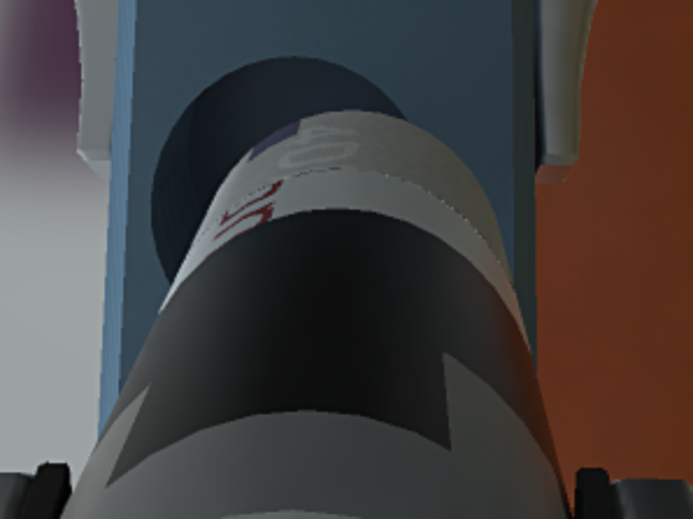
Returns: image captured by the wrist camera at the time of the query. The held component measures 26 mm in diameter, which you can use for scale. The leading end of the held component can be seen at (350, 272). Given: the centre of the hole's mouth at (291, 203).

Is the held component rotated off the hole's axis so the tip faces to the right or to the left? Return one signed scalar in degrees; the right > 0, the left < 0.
0
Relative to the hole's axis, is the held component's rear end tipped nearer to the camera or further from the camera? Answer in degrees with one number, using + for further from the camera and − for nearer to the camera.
0
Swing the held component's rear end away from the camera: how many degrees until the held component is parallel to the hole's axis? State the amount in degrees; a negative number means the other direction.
0
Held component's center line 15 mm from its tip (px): (340, 371)
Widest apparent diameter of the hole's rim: 300 px
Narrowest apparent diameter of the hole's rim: 279 px
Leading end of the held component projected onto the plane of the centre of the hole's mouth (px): (357, 209)
